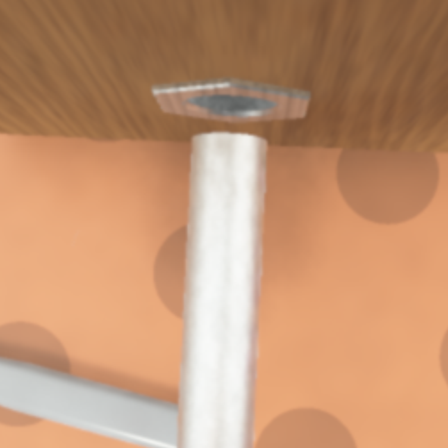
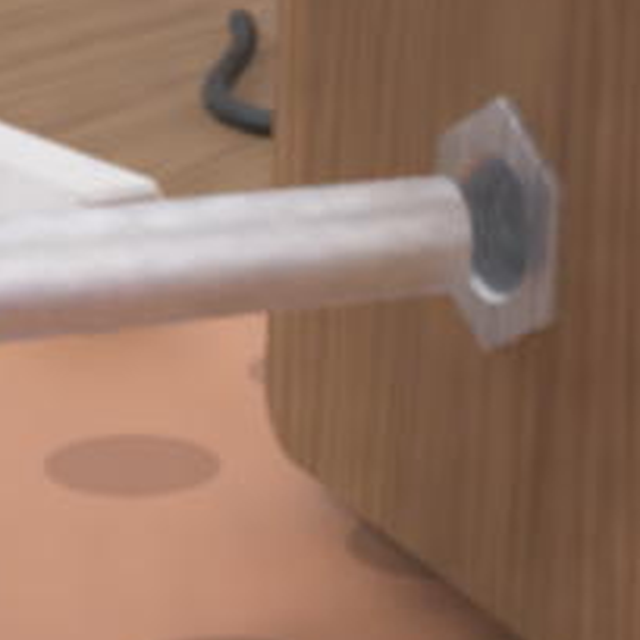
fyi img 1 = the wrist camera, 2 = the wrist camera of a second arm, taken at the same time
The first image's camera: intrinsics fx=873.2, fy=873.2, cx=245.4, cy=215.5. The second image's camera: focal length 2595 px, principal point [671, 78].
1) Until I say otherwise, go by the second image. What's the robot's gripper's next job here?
It's lined up and straight, so guide it straight in.
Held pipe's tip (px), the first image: [229, 140]
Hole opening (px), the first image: [232, 106]
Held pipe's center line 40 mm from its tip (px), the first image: [217, 395]
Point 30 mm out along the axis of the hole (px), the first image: [223, 295]
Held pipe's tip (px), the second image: [443, 234]
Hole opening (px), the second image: [490, 226]
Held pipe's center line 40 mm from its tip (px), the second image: [66, 272]
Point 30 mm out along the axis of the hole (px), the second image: [220, 256]
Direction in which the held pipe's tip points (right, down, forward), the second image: [0.83, -0.06, 0.55]
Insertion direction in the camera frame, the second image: [0.83, -0.06, 0.55]
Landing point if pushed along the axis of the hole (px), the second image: [489, 228]
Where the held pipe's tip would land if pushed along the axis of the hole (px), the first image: [231, 106]

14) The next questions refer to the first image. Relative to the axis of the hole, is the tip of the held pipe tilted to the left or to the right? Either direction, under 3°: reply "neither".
neither
